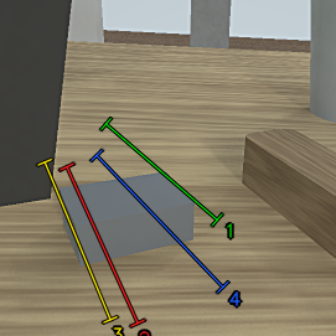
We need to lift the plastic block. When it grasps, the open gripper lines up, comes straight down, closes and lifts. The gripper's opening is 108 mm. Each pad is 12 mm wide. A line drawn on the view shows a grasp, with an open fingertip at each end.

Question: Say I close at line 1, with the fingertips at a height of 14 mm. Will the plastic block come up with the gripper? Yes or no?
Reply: No
